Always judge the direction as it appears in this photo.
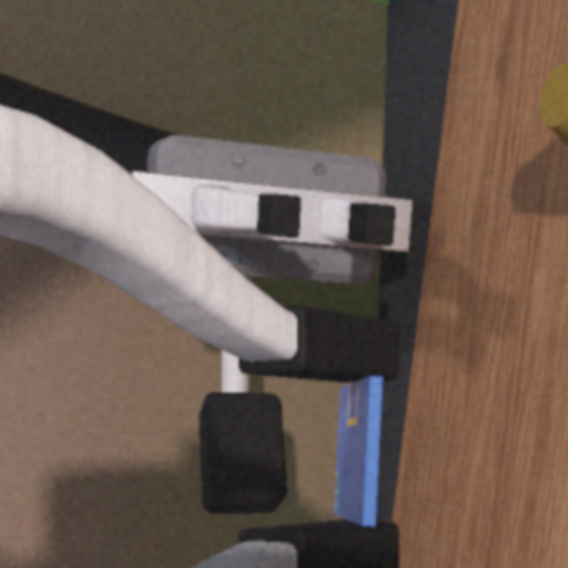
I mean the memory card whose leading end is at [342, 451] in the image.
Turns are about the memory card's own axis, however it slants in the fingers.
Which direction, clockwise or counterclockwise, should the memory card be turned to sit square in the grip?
counterclockwise
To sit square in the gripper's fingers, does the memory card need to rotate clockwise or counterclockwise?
counterclockwise
